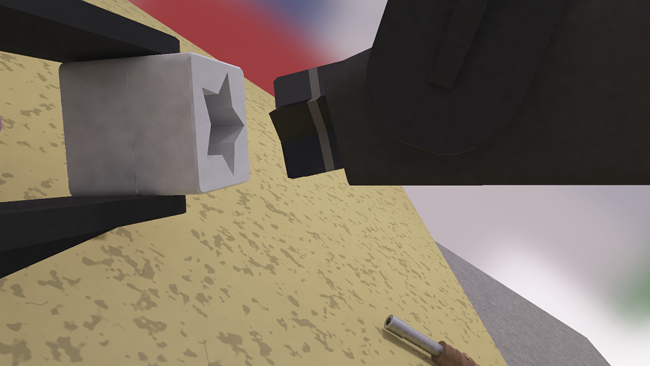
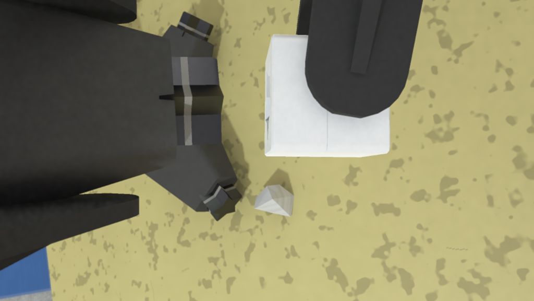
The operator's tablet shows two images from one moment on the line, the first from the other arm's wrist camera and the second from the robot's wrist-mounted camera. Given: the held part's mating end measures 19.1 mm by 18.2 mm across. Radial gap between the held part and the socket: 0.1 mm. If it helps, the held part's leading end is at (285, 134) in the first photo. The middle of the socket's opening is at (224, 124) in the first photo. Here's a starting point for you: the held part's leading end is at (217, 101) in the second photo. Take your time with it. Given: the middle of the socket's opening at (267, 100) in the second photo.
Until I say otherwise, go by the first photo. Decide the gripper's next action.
Tilt the held part's tail end 10.3 deg down in the image and 4.5 deg toward the camera, pivoting on its tip. Roll it 15.5 deg clockwise, as seen from its tail end. Shift the held part 2.2 mm up in the image. Then slide it straight in.
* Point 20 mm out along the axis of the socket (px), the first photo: (332, 118)
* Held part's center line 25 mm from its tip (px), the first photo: (425, 100)
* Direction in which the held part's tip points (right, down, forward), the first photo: [-0.97, 0.21, 0.15]
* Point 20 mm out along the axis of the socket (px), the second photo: (178, 99)
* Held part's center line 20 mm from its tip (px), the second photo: (125, 104)
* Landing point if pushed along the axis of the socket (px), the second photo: (267, 102)
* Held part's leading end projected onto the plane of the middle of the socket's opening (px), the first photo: (224, 136)
